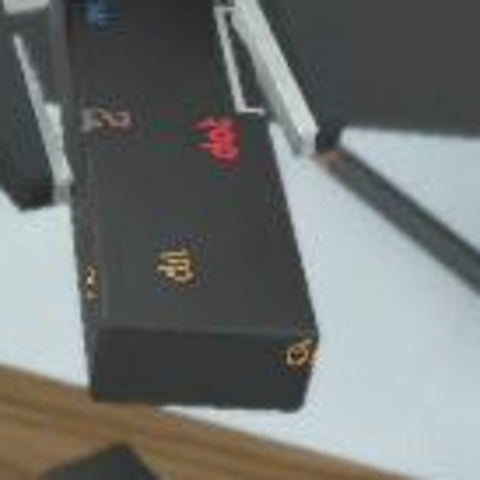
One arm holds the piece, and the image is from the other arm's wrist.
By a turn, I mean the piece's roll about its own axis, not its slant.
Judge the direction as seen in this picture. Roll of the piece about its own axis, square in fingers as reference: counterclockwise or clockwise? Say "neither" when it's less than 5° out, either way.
Clockwise
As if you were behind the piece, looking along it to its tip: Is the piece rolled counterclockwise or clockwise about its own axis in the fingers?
Counterclockwise
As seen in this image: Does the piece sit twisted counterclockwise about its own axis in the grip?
No
